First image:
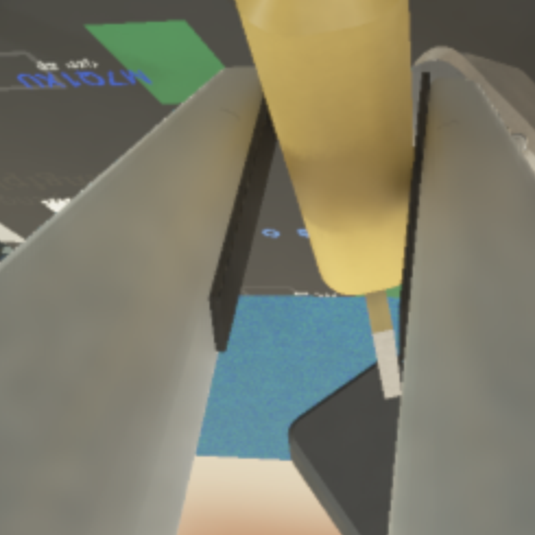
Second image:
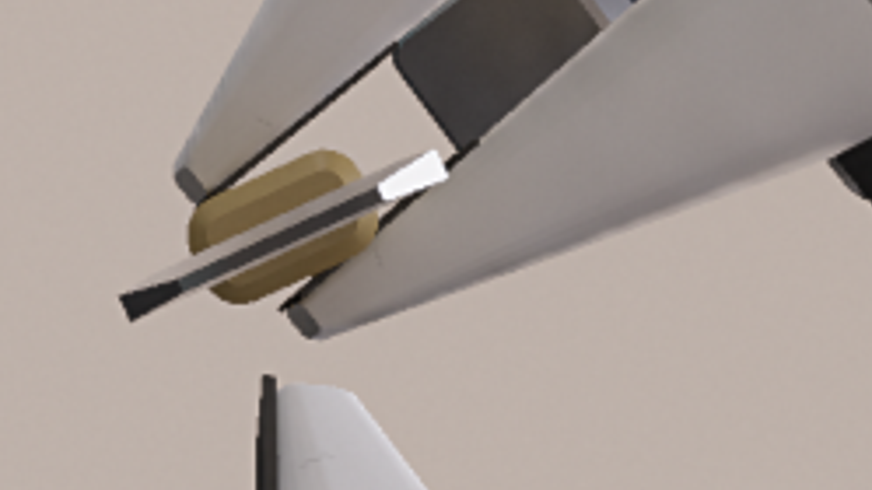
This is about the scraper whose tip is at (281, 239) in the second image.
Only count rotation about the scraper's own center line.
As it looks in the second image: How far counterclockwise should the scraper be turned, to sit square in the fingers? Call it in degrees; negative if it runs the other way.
15.2
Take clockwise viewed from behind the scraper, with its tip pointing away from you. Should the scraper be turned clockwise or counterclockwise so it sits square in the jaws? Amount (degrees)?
Clockwise, 15.2 deg
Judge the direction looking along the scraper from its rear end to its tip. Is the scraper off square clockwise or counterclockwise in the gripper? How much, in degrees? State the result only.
Counterclockwise, 15.2 deg
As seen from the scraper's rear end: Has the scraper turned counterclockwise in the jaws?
Yes
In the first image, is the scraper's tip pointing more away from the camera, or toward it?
Away
